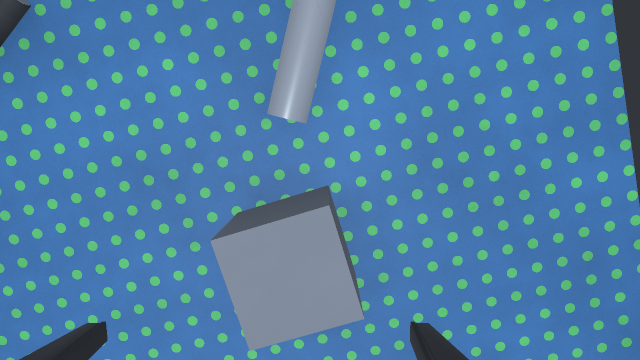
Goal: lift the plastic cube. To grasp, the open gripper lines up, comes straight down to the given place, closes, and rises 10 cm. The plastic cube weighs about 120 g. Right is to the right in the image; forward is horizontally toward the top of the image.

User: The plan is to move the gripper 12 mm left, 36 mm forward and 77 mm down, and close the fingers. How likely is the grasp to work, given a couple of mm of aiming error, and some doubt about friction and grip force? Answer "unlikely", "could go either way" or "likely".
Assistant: unlikely
